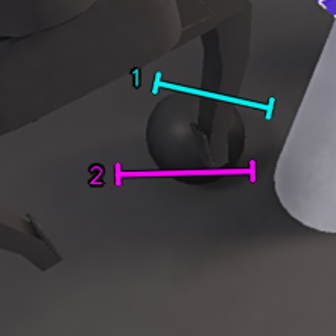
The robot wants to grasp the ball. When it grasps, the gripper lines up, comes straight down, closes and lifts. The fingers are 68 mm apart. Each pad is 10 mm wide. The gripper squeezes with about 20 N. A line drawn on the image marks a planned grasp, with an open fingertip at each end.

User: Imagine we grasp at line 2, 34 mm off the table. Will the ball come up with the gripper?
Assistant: No.
